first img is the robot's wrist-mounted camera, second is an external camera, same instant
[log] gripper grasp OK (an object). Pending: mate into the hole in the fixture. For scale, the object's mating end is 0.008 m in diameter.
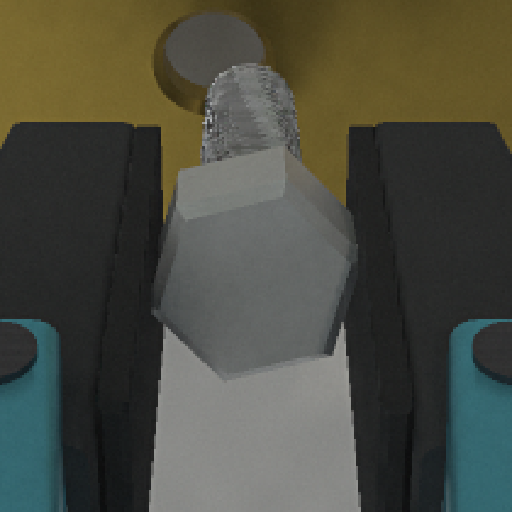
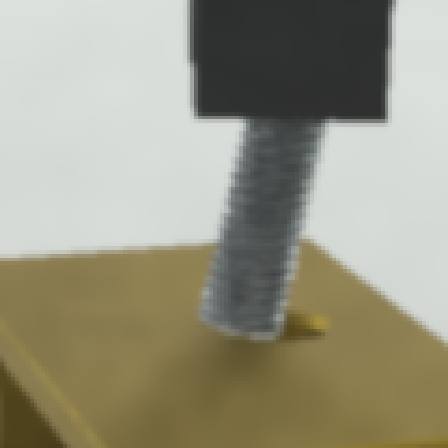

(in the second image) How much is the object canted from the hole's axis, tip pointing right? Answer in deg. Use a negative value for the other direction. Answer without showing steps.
-13

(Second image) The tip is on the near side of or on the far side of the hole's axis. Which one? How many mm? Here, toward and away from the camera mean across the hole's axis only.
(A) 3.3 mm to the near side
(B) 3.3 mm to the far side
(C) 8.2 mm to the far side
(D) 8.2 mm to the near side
A
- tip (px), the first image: (249, 105)
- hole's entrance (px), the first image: (213, 63)
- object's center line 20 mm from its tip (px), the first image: (252, 191)
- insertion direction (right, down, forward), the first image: [0.00, -0.41, 0.91]
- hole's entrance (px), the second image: (277, 326)
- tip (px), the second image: (238, 326)
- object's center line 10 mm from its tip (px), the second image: (262, 222)
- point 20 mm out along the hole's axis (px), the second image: (276, 114)
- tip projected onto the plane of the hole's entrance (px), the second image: (238, 336)
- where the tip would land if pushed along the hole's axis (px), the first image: (249, 99)
